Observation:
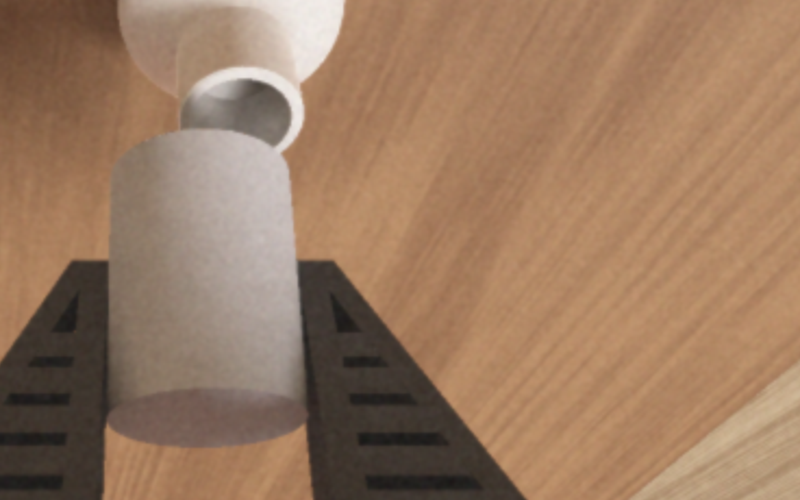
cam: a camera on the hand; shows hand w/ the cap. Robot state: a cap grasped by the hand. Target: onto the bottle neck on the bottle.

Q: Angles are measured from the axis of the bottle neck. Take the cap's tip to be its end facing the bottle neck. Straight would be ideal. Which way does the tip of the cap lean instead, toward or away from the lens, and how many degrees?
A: Toward the lens, 15.1°

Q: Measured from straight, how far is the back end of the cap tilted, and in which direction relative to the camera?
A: 15.1°, away from the camera

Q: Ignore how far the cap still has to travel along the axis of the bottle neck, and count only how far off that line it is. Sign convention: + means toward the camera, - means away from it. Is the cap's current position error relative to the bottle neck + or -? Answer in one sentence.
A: The error is -.

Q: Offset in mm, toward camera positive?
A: -3.4 mm

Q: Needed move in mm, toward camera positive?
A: 3.4 mm

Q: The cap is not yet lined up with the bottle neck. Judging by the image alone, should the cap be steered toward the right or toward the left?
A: Toward the right

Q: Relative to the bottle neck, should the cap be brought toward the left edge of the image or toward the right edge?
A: It should be brought toward the right edge.
